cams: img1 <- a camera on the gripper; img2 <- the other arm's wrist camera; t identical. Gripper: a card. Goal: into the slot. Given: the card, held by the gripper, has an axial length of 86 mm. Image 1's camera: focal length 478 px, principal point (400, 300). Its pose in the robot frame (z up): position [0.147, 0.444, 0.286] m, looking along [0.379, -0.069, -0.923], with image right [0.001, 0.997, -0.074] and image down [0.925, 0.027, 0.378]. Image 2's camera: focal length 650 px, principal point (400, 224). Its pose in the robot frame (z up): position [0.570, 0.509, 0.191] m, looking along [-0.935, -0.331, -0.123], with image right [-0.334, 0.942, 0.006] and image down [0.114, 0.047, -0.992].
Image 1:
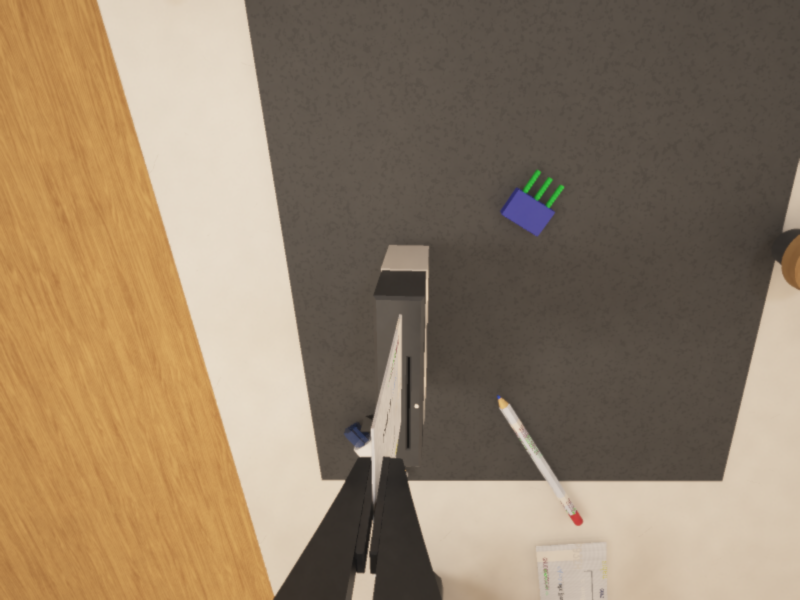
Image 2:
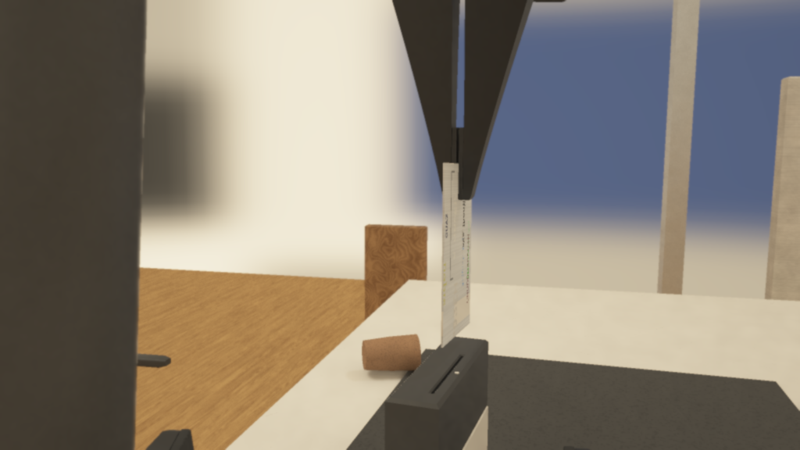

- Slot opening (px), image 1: (408, 405)
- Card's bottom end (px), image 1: (400, 369)
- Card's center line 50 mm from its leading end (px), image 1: (388, 434)
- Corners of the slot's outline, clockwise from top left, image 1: (407, 359), (410, 359), (409, 448), (406, 447)
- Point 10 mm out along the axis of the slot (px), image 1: (407, 417)
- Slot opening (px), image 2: (448, 372)
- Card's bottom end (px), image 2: (456, 334)
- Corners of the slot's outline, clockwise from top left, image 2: (460, 355), (463, 355), (433, 392), (430, 391)
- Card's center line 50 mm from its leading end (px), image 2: (457, 236)
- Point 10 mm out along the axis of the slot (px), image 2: (448, 351)
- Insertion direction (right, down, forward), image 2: [-0.01, 0.99, 0.12]
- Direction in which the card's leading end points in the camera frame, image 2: [-0.01, 1.00, 0.07]
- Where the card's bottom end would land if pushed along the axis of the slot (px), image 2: (456, 354)
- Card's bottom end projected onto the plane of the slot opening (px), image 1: (401, 358)
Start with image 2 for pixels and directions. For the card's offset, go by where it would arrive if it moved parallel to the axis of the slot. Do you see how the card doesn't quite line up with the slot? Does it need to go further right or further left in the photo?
It needs to go further left.
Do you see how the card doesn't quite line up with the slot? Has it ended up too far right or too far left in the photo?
It's ended up too far right.
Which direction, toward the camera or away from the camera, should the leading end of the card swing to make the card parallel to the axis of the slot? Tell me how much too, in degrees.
Away, 3°
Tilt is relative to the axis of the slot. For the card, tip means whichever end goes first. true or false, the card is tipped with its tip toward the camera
true
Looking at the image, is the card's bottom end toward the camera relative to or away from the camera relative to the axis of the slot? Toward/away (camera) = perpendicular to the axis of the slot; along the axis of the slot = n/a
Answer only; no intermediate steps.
Away
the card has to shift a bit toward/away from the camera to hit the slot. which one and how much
toward, 27 mm
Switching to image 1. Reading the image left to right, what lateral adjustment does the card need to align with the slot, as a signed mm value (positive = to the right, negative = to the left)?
+6 mm
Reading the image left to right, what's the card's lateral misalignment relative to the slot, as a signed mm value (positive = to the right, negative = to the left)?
-6 mm
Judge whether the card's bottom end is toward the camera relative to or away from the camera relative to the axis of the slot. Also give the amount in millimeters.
Toward, 26 mm
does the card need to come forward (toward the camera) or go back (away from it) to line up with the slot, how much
back, 26 mm
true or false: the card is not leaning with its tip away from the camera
false
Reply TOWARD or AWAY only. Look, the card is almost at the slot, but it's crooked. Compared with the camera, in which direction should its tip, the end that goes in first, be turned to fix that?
TOWARD
